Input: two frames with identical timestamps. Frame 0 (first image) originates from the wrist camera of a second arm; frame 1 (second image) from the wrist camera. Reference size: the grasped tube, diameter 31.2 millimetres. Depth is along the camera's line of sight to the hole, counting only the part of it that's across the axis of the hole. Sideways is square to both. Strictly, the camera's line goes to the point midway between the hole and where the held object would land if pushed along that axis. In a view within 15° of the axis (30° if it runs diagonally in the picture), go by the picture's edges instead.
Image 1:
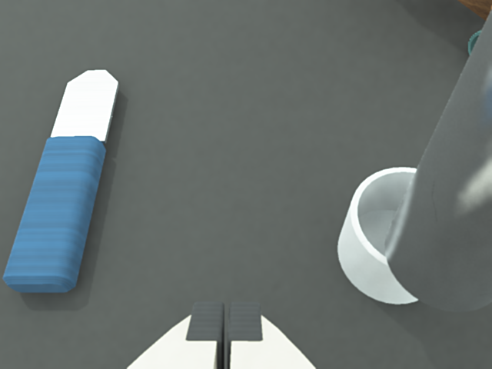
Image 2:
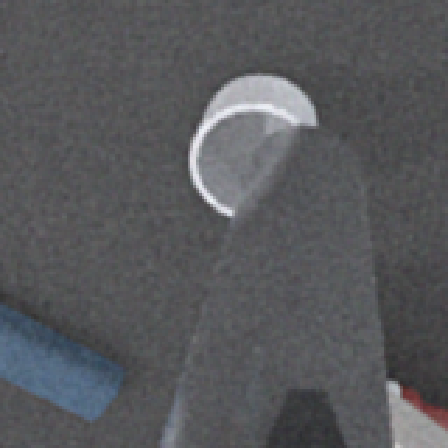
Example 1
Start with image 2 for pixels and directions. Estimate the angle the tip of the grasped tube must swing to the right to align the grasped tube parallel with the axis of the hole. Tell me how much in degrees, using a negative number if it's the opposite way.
-2
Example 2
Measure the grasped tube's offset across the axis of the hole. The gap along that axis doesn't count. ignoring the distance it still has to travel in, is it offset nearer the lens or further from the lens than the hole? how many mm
further from the lens, 1.9 mm
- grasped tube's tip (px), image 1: x=444, y=254
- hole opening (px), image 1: x=412, y=216
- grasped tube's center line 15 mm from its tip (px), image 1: x=464, y=227
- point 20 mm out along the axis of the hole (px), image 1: x=435, y=179
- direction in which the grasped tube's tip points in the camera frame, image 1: [0.05, 0.56, 0.82]
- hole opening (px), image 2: x=254, y=165
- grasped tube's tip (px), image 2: x=304, y=179
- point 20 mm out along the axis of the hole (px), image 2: x=248, y=199
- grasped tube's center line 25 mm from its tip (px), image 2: x=300, y=225
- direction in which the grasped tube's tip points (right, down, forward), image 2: [0.03, -0.37, 0.93]
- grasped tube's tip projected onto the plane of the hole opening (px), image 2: x=304, y=175
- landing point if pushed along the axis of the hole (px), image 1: x=441, y=257
